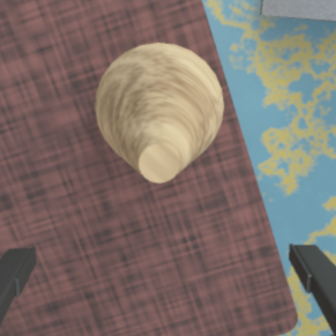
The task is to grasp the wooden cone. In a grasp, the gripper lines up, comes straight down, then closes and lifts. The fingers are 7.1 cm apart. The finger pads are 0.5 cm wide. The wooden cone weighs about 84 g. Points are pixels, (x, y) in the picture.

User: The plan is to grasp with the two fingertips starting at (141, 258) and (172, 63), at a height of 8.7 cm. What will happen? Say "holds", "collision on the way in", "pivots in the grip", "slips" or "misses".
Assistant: holds
